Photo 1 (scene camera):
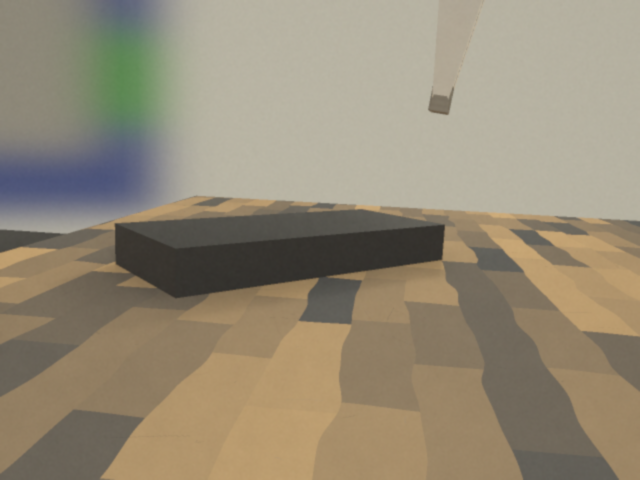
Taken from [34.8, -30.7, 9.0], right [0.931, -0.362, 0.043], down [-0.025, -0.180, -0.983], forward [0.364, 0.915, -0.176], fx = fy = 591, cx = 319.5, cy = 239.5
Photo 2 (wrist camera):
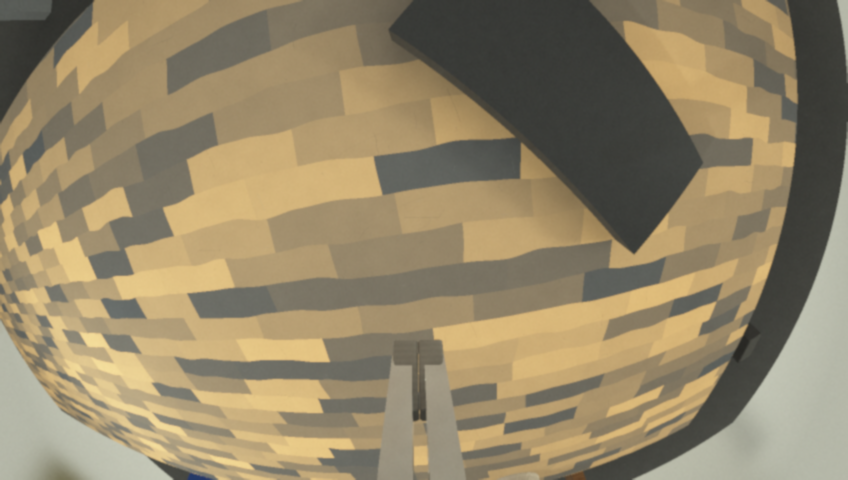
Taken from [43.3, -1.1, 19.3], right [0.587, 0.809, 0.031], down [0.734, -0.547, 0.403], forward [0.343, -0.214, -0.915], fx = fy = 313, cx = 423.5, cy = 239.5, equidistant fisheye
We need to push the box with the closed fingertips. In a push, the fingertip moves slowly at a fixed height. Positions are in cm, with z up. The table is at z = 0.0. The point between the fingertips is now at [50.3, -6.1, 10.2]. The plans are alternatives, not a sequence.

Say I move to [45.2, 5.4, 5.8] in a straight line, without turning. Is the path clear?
Yes

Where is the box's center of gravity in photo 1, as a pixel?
[291, 243]

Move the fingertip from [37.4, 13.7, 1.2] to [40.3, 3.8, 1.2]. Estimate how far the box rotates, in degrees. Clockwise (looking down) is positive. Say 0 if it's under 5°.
-29

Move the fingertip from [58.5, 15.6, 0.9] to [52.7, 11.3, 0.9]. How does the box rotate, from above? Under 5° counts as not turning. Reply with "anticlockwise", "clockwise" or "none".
none

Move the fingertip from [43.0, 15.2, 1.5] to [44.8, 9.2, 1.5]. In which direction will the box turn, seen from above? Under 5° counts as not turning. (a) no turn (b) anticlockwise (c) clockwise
b

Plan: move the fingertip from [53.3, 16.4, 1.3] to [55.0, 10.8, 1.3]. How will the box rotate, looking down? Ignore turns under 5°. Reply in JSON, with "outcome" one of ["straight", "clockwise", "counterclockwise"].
{"outcome": "clockwise"}

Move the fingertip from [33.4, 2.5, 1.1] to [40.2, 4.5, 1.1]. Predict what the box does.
It slides along with almost no turn.

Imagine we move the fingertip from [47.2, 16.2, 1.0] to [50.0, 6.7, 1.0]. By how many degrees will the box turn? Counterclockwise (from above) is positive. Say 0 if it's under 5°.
-27

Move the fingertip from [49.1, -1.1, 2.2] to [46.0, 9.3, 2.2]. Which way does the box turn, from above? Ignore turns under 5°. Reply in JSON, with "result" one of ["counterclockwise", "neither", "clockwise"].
{"result": "clockwise"}

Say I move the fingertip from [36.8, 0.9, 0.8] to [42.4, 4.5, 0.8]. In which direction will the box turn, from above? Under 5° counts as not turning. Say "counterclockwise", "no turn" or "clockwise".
no turn
